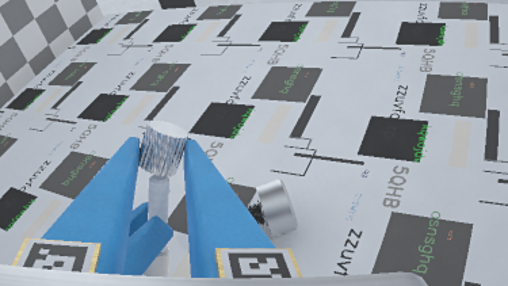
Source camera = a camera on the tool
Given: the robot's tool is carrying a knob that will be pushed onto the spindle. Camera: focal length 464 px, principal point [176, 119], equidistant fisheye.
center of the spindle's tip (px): [159, 176]
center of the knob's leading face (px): [156, 166]
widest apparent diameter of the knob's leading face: 39 px
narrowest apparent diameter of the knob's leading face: 15 px
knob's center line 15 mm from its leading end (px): [167, 133]
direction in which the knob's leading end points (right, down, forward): [-0.30, 0.91, 0.29]
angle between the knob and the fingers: 90 deg
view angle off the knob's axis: 67 deg
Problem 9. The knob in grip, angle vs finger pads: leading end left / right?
left
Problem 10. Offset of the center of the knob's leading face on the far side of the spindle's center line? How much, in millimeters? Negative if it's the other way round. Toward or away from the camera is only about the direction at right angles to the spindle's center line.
1.1
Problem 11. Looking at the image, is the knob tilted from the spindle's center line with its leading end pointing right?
no
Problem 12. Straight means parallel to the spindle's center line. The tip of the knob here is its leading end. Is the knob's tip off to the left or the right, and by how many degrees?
The left, 15°
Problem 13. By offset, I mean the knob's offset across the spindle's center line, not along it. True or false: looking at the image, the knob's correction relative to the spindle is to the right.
True
